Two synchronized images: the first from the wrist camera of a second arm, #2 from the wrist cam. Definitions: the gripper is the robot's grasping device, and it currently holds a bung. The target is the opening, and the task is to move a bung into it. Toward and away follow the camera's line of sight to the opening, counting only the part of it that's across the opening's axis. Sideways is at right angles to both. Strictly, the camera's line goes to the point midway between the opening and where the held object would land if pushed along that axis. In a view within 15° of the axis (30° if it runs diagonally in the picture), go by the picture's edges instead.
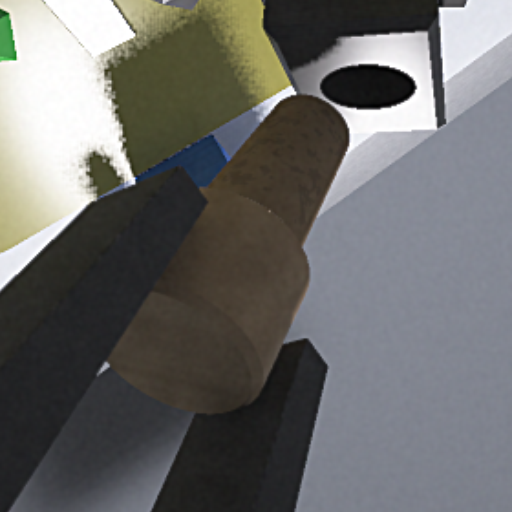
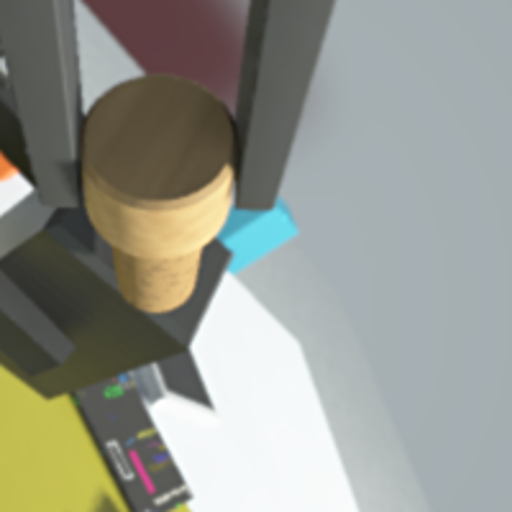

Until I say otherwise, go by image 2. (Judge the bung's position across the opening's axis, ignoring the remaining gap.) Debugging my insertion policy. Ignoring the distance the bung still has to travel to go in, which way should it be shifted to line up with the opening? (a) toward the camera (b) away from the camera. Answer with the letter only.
b
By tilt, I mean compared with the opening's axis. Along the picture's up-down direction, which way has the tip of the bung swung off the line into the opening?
Downward
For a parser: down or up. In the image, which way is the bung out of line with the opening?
down
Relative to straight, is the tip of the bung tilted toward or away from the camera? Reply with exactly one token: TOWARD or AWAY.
AWAY
